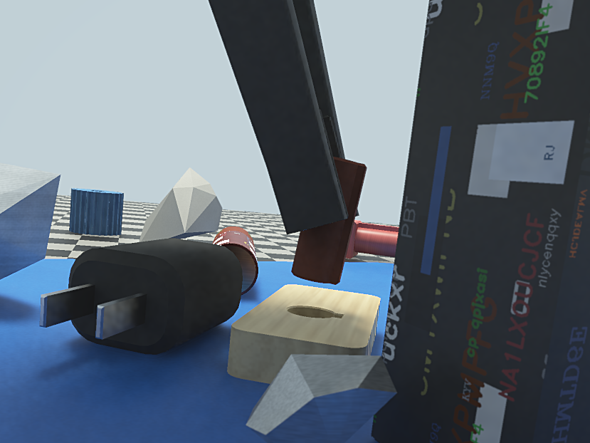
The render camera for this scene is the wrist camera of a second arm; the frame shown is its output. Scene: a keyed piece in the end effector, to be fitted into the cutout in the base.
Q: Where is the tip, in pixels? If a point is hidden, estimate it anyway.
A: (311, 278)

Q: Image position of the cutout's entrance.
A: (311, 311)

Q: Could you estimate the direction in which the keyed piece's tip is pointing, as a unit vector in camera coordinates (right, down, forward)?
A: [-0.21, 0.97, 0.14]

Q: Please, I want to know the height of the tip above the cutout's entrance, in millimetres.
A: 8

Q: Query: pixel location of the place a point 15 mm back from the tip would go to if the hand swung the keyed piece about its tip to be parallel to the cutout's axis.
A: (318, 215)

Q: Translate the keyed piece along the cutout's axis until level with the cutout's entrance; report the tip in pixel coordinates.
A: (307, 311)

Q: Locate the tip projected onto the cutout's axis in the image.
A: (315, 278)

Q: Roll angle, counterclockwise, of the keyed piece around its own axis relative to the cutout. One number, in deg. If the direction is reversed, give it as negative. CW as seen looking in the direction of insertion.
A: -2.6

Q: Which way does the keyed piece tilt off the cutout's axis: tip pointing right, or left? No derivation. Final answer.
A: Left

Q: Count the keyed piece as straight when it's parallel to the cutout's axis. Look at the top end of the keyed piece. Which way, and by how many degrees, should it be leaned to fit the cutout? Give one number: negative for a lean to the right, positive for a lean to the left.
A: +6.4°
